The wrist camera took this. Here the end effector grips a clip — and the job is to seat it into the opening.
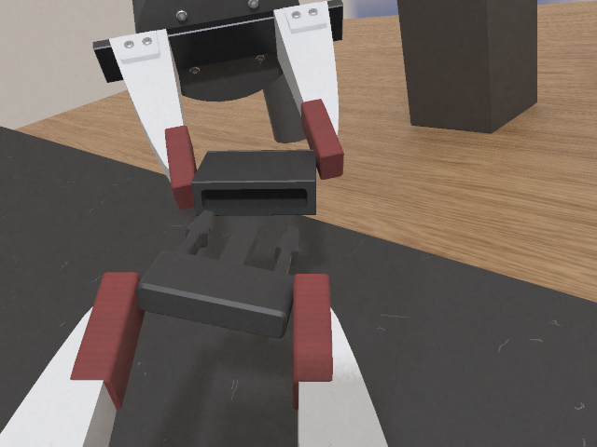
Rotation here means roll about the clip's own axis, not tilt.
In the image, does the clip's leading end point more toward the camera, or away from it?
Away
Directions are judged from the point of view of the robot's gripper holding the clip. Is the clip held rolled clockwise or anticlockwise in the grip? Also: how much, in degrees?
Clockwise, 8 degrees
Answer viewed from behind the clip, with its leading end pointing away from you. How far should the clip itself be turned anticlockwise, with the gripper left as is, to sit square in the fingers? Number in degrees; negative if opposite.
8
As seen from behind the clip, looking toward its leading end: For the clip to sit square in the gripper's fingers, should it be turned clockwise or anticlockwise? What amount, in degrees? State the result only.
Anticlockwise, 8 degrees
